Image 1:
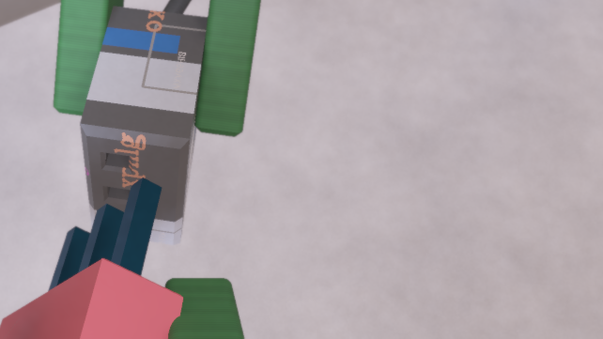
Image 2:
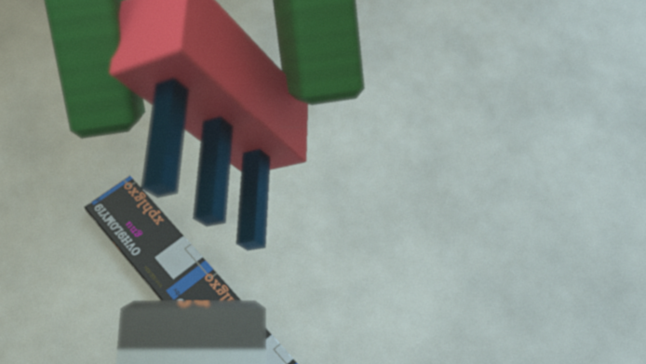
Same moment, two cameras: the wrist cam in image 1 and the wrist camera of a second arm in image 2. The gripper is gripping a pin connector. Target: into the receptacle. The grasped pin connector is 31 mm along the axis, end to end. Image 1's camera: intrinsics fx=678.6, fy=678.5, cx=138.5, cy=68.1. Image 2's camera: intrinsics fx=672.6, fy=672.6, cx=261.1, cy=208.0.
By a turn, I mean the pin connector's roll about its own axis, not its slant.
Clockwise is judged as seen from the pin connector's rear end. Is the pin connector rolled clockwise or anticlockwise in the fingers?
Clockwise

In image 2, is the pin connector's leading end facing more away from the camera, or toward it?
Toward
